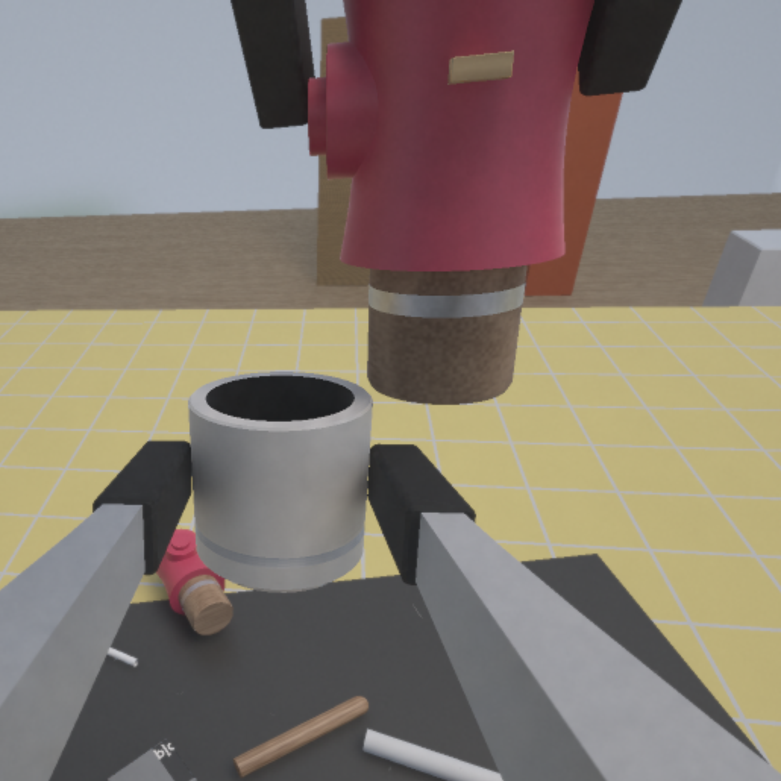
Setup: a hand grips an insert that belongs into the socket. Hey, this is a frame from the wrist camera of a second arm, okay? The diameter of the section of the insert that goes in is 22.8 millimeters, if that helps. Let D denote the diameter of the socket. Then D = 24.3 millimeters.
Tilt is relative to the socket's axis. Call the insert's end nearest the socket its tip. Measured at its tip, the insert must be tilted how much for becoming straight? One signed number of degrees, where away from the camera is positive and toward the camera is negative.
-1.8°

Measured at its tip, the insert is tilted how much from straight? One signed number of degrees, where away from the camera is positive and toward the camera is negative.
+1.8°

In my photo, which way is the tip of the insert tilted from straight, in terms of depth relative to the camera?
Away from the camera

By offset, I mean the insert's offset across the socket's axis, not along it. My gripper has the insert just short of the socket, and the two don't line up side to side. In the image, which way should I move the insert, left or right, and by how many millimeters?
Left, 25.3 mm

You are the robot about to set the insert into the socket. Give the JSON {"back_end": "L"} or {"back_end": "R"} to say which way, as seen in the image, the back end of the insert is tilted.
{"back_end": "L"}

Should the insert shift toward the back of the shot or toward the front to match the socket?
Toward the front
